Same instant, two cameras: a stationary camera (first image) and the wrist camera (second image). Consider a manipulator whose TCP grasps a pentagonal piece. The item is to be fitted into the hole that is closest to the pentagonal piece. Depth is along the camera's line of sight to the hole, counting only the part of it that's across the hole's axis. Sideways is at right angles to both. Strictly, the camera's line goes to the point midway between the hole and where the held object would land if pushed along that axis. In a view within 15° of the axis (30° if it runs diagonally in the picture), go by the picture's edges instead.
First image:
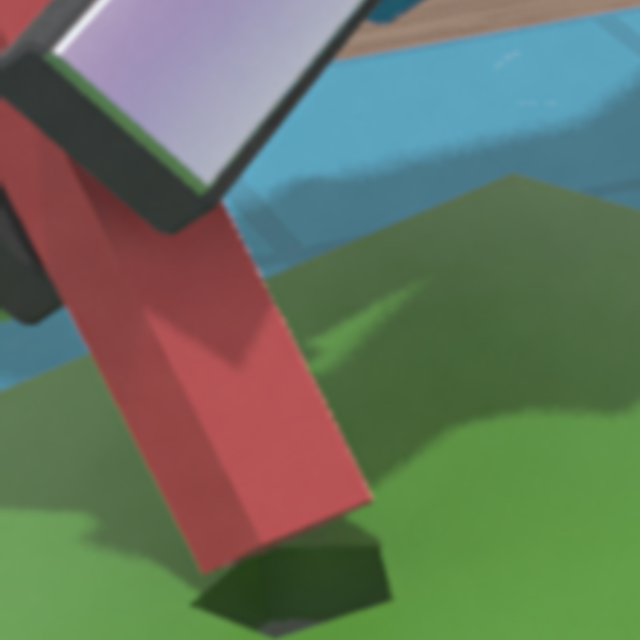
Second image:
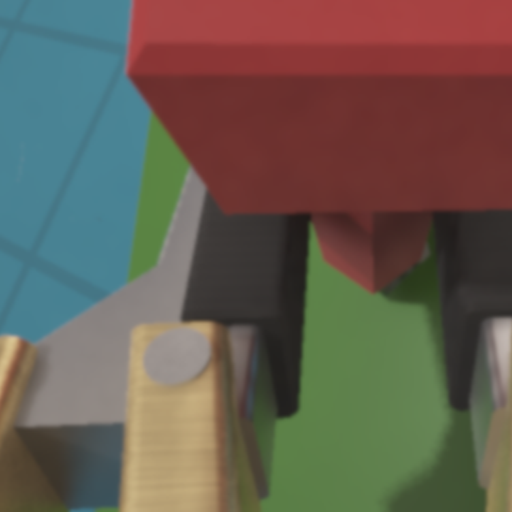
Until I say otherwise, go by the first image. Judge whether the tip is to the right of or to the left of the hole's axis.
right
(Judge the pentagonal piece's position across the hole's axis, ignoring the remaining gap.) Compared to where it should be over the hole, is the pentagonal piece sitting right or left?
right
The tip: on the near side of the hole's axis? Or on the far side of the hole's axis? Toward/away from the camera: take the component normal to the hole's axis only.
far side
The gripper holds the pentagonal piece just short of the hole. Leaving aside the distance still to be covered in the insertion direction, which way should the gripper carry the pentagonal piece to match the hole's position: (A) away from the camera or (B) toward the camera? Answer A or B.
B
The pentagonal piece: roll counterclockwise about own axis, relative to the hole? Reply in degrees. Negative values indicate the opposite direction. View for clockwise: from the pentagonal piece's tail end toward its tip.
1
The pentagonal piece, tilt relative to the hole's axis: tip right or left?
right
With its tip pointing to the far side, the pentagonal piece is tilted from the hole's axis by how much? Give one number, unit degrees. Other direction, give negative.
-30
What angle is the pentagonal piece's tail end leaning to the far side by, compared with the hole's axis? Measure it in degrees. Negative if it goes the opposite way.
30
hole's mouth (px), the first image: (298, 586)
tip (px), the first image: (297, 533)
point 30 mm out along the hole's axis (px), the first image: (229, 221)
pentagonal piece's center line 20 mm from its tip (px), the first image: (175, 291)
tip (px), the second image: (372, 244)
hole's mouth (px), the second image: (386, 245)
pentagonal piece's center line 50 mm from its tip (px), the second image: (371, 117)
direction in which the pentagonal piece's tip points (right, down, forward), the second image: [-0.09, 0.30, 0.95]
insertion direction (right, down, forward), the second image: [0.47, 0.32, 0.82]
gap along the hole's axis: 4 mm
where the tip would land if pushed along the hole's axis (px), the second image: (387, 251)
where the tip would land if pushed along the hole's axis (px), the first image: (306, 580)
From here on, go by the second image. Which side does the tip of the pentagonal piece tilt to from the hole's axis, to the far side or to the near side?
far side
